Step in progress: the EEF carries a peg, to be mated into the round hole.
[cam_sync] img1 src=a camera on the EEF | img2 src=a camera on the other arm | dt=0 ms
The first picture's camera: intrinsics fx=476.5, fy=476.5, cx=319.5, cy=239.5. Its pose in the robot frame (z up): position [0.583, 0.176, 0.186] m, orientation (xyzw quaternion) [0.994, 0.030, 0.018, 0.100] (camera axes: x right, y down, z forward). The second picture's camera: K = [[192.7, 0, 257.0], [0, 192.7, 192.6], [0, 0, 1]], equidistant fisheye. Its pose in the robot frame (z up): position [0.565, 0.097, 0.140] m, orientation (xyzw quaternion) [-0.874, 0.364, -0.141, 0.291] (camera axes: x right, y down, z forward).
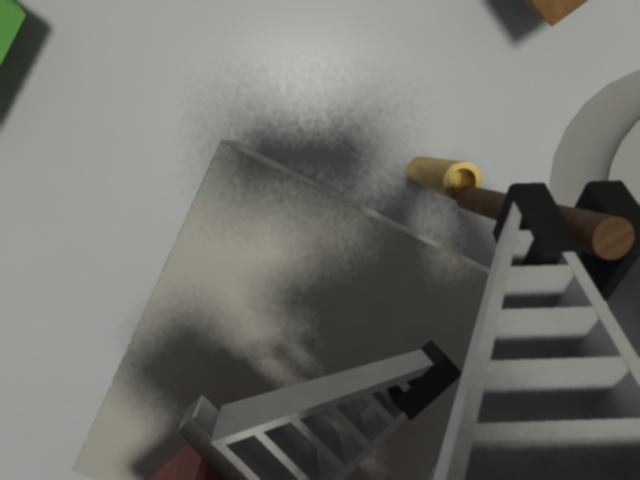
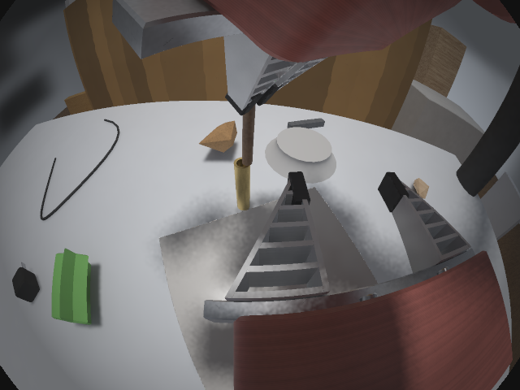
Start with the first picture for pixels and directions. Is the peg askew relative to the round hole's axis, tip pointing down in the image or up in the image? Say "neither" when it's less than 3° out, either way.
neither
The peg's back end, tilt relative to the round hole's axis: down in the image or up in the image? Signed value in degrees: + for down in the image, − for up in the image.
-1
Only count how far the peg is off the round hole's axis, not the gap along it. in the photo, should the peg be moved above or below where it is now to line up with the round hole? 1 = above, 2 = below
1
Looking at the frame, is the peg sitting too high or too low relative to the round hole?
Too low
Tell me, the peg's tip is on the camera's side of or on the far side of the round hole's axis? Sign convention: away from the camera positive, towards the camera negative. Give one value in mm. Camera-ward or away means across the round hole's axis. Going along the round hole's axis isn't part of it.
2
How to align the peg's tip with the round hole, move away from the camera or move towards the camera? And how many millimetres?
towards, 2 mm
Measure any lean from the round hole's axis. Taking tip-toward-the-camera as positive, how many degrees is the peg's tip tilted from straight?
2 degrees
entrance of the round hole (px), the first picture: x=462, y=181
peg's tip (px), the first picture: x=467, y=197
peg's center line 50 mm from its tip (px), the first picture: x=572, y=227
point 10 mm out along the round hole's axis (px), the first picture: x=475, y=184
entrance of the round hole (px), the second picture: x=242, y=162
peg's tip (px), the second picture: x=247, y=162
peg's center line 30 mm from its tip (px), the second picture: x=248, y=122
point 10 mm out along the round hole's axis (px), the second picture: x=241, y=151
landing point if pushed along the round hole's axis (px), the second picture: x=247, y=165
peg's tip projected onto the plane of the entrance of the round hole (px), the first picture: x=464, y=196
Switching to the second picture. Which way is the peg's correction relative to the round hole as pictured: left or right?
Left
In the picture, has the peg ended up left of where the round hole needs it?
No
